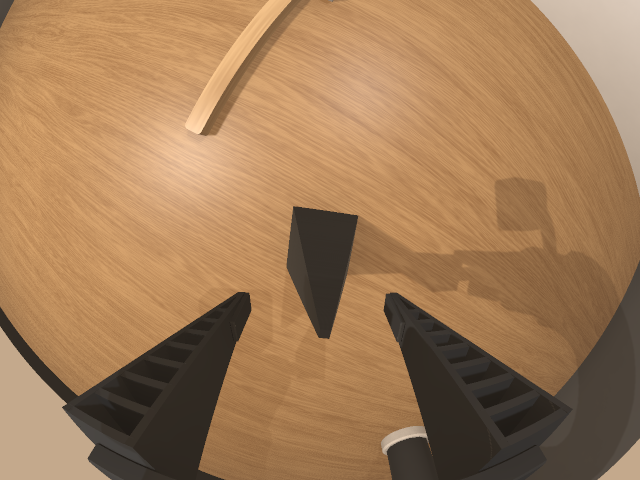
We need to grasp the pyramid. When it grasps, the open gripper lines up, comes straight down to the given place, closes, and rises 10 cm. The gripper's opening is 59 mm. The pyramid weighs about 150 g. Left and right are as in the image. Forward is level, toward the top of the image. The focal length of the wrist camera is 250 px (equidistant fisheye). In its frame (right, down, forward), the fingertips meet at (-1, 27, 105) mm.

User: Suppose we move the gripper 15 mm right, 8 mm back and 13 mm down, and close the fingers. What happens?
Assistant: It's held firmly, and lifts cleanly.

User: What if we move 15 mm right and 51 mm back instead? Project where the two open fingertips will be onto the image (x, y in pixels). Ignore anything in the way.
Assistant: (291, 380) and (398, 377)

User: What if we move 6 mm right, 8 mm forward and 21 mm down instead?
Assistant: (271, 267) and (387, 267)

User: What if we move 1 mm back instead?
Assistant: (251, 304) and (384, 304)

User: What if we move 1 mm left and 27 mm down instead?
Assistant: (261, 276) and (371, 277)

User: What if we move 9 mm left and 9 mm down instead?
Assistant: (237, 290) and (360, 292)

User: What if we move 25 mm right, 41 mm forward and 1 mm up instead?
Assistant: (305, 209) and (450, 213)

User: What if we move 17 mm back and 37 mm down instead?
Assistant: (268, 294) and (366, 294)

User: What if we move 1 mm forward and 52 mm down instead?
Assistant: (270, 258) and (364, 258)
